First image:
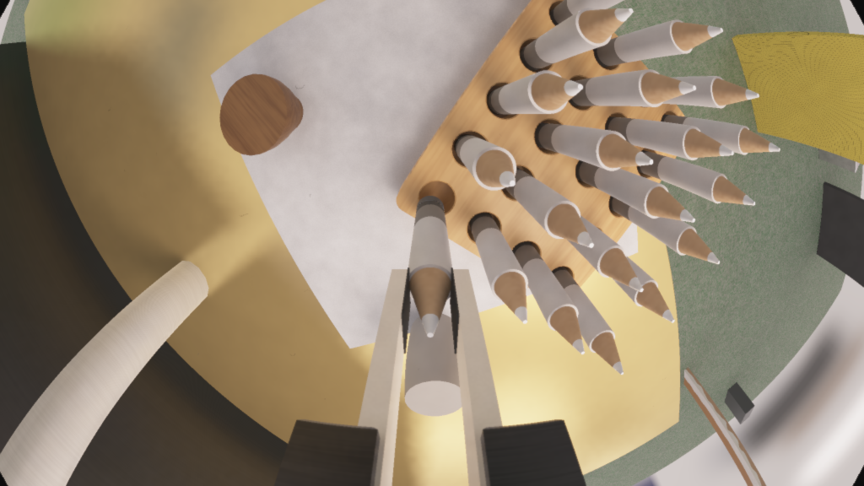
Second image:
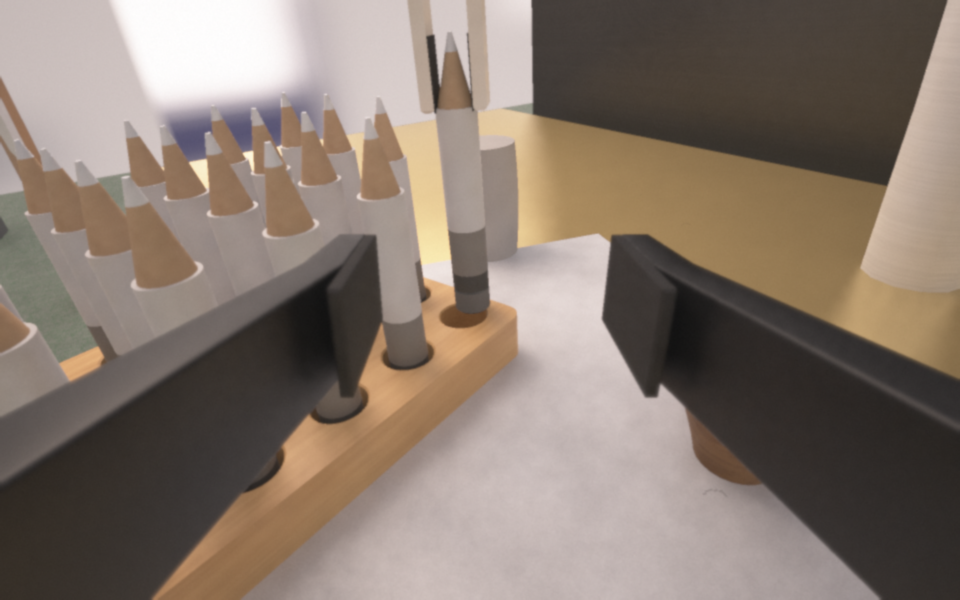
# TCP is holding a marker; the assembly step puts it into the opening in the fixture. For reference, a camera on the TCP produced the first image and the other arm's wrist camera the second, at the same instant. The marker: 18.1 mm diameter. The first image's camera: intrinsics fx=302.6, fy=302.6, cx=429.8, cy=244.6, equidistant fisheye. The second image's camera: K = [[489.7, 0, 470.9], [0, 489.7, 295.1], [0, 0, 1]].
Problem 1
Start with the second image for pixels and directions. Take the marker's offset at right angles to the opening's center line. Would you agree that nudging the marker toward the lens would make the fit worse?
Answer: No
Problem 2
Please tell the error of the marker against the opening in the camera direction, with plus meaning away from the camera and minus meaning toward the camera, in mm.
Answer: +5.4 mm
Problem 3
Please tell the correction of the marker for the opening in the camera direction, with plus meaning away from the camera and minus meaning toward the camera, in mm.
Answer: -5.4 mm
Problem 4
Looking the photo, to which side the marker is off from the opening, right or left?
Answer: Right
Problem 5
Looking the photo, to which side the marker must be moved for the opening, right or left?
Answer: Left
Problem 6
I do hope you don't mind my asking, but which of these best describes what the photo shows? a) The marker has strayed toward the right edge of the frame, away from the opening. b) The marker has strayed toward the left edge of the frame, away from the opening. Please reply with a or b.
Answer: a
